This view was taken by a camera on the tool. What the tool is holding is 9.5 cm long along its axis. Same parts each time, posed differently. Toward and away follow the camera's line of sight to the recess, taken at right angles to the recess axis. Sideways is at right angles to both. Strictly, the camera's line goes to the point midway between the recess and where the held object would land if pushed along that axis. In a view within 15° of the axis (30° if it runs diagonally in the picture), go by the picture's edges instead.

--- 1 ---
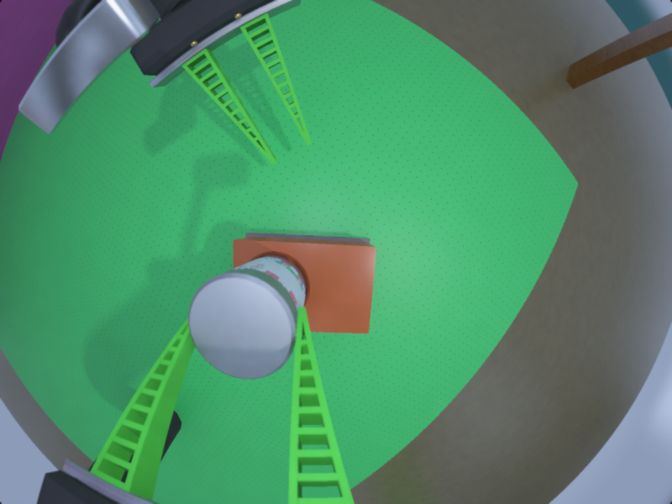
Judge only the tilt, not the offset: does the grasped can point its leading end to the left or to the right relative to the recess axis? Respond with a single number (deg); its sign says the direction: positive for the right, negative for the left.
-1
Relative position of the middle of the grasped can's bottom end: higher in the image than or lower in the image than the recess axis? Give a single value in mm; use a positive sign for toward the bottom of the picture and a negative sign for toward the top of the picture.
0.3
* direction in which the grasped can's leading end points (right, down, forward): [-0.06, -0.07, 1.00]
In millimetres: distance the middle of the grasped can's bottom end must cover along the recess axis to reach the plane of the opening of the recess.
Can't tell exactly at this size: roughly 2 to 25 mm. A closer look would help.

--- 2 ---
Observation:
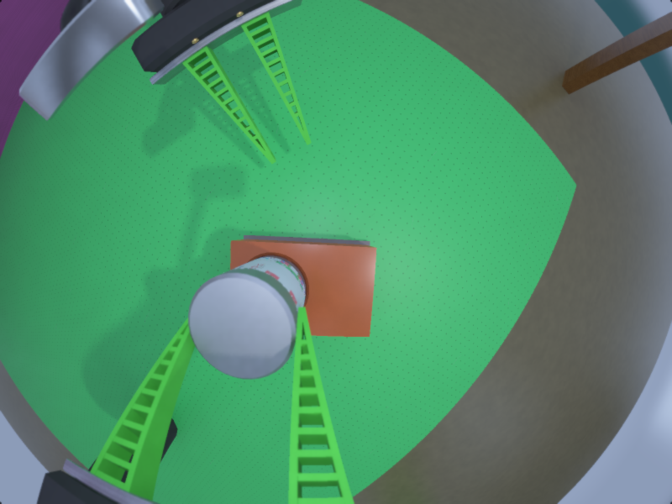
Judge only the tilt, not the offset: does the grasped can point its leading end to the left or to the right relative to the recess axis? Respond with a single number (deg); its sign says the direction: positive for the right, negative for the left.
0
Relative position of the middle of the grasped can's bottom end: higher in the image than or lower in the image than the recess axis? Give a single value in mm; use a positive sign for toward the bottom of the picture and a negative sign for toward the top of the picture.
0.0
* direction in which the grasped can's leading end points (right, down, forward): [-0.06, -0.07, 1.00]
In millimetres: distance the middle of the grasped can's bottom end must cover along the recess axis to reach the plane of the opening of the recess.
Can't tell exactly at this size: roughly 0 to 19 mm. A closer look would help.

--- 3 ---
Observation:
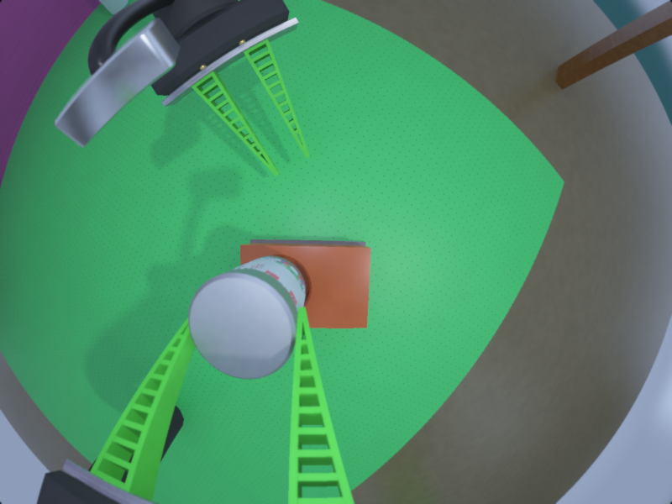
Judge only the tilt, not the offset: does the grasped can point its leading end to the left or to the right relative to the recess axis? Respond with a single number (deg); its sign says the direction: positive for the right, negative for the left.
0
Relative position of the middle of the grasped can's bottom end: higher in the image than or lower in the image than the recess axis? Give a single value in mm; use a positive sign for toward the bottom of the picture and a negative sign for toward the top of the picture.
-4.0
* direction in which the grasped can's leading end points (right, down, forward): [-0.06, -0.07, 1.00]
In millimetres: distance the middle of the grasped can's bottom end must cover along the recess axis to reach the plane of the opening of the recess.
Can't tell exactly at this size: roughly 21 to 47 mm. A closer look would help.

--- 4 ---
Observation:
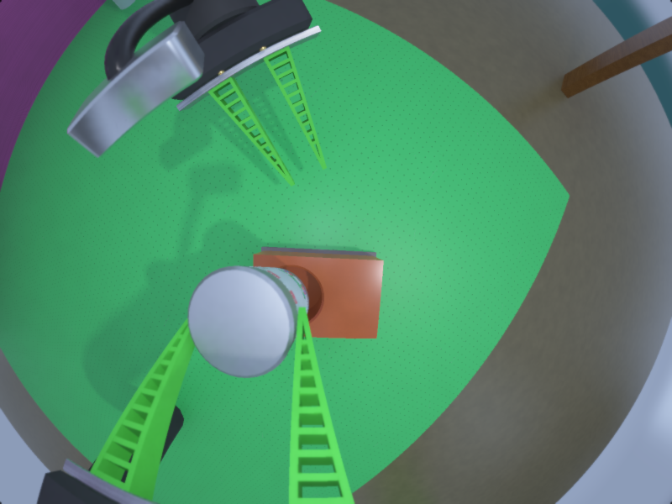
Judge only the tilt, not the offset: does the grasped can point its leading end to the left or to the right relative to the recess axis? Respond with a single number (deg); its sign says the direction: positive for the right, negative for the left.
6
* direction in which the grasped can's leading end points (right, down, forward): [-0.03, 0.07, 1.00]
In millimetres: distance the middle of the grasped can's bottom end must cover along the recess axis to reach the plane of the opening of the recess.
Can't tell exactly at this size: roughly 23 to 48 mm. A closer look would help.

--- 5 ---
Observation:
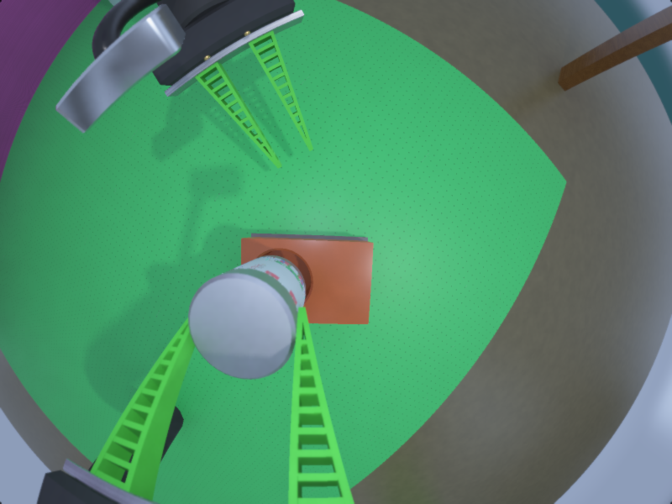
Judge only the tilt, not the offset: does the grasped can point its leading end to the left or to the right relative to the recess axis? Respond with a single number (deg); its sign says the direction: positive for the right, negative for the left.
0
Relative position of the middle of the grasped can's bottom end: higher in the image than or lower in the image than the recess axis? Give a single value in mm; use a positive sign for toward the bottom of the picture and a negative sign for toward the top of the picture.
1.5
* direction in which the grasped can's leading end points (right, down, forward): [-0.06, -0.08, 1.00]
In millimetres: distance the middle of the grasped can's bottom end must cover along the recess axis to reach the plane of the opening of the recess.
Can't tell exactly from nearly end-on: roughly 19 to 44 mm. A side view would settle it.

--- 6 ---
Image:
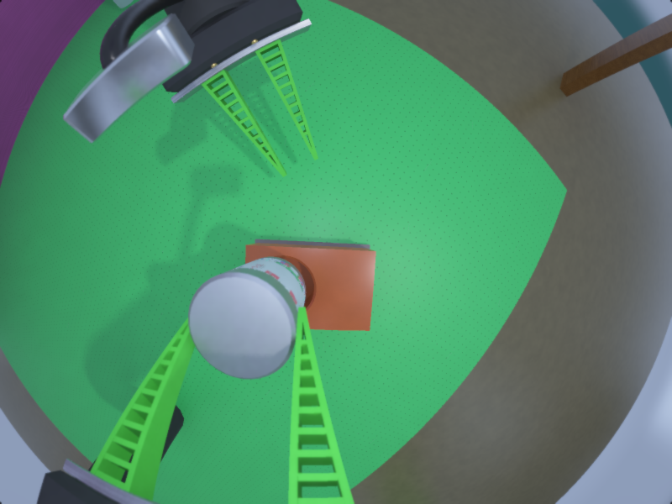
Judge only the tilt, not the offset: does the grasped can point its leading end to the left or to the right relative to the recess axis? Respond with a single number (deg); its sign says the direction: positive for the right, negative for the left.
0
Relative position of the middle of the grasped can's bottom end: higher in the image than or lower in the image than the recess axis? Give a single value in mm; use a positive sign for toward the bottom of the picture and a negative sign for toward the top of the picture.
-4.2
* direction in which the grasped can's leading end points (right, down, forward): [-0.06, -0.06, 1.00]
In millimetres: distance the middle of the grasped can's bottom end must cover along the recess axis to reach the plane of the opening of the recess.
Can't tell exactly from nearly end-on: roughly 22 to 48 mm. A side view would settle it.
